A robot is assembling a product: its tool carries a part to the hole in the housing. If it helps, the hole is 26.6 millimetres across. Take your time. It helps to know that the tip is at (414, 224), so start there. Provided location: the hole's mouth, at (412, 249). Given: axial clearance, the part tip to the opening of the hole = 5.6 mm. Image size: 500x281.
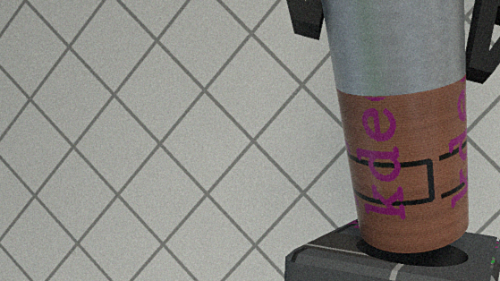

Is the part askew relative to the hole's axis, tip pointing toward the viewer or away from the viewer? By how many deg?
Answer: 18.8 deg away

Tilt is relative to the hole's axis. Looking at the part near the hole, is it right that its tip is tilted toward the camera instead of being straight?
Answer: No

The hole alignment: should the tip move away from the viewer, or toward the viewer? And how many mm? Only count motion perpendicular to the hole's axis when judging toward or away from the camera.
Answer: 2.4 mm toward

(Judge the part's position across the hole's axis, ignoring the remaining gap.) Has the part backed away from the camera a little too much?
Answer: Yes

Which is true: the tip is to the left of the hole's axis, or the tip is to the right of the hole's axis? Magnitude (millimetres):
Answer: 0.3 mm left

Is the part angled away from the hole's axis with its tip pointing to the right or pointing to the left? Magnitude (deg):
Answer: 10.5 deg right

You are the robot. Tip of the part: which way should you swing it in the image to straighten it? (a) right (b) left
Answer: b
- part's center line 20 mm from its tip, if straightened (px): (424, 138)
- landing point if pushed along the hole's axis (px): (411, 247)
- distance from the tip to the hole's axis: 2.4 mm
